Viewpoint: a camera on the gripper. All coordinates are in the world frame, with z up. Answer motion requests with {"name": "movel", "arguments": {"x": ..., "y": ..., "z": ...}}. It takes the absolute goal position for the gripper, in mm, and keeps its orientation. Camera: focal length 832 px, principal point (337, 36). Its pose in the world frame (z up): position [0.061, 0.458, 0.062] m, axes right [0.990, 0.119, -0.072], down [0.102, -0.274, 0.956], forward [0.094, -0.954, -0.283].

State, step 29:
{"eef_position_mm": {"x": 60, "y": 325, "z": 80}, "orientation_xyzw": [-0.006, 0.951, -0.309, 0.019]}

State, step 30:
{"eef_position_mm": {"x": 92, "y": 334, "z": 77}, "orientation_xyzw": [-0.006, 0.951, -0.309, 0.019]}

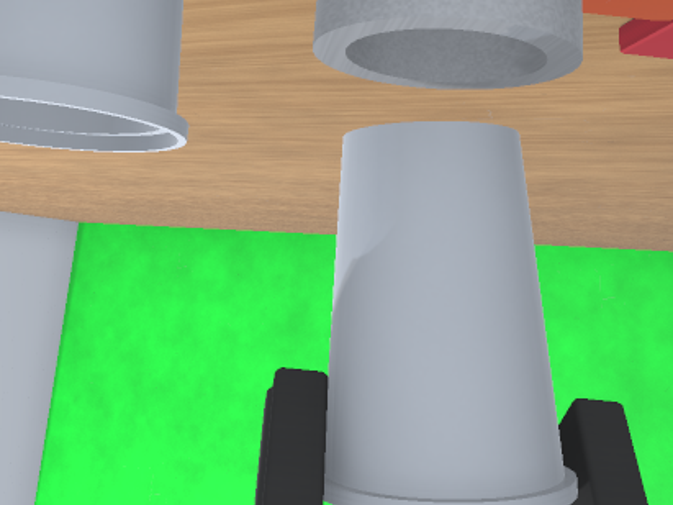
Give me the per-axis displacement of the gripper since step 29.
{"x": 32, "y": 9, "z": -3}
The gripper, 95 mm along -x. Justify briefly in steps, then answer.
Now at {"x": 92, "y": 334, "z": 77}
Move by {"x": -95, "y": 0, "z": 0}
x: 92 - 95 = -3
y: 334 + 0 = 334
z: 77 + 0 = 77
Answer: {"name": "movel", "arguments": {"x": -3, "y": 334, "z": 77}}
